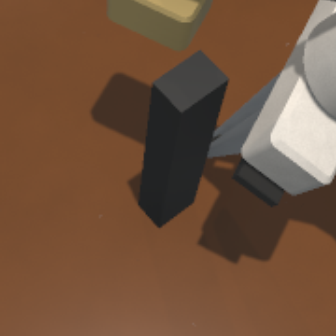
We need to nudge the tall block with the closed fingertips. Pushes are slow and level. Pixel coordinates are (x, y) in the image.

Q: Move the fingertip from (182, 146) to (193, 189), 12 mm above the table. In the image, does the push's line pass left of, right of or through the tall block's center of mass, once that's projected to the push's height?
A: Right of it

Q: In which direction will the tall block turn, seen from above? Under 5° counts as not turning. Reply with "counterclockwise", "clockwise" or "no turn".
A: clockwise
